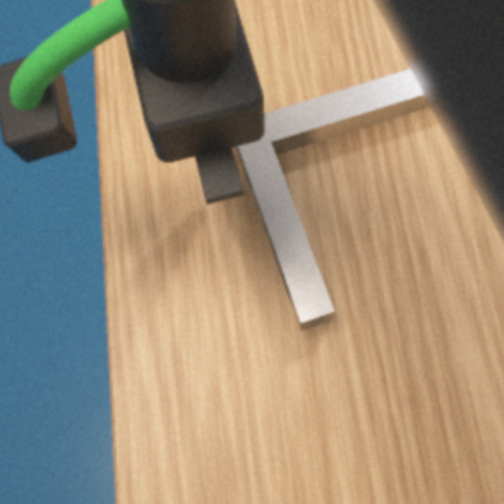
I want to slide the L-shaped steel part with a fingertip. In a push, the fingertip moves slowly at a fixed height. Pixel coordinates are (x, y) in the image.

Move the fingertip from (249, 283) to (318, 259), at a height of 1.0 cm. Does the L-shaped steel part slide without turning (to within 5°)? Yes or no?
No
